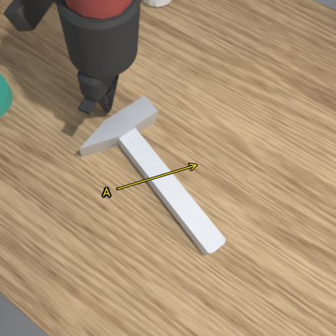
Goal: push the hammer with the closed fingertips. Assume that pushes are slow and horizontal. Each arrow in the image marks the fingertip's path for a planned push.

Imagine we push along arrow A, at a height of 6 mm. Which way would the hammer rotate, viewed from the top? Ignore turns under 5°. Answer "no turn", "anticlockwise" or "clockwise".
anticlockwise
